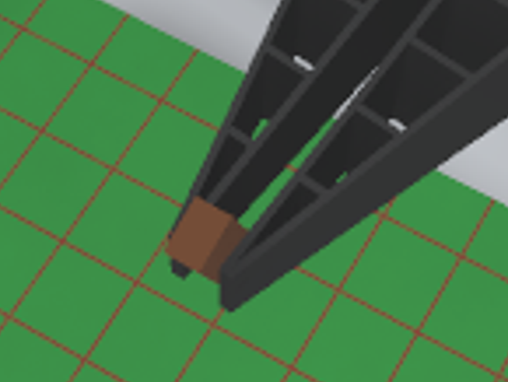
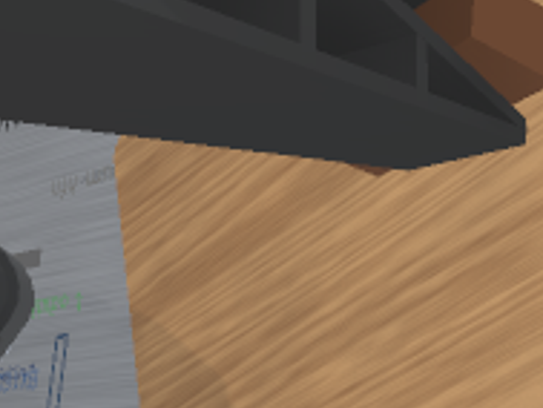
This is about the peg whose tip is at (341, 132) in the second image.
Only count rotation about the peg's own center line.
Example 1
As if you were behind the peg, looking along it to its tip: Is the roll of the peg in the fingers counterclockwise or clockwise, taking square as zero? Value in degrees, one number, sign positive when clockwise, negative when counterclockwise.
5
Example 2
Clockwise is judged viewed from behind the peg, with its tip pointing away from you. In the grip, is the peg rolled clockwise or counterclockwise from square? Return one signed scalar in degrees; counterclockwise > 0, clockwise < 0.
-5
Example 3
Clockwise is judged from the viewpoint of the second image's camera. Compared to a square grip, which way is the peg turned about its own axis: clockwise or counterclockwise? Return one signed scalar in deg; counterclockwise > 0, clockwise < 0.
-5
